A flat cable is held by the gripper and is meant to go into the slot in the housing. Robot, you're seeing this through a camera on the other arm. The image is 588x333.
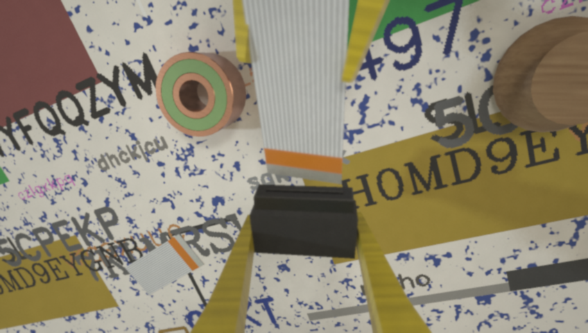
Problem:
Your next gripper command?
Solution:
Swing the flat cable's rear end 10° away from the camera, pivoting on its tip. Roll it 11° counterclockwise, as seen from its rear end. Then guide it straight in.
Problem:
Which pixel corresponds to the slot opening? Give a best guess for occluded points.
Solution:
(303,191)
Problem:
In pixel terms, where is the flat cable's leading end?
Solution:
(303,178)
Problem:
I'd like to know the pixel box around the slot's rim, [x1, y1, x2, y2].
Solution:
[265, 189, 343, 193]
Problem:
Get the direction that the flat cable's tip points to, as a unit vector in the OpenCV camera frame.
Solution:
[0.06, 0.79, 0.61]
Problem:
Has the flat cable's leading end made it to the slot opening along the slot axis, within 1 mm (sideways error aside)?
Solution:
no
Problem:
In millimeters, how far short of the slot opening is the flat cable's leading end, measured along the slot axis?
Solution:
5.0 mm
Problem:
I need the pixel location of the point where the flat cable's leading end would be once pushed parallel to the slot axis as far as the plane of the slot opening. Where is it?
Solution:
(303,191)
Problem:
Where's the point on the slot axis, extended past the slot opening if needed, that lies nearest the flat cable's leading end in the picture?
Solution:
(303,178)
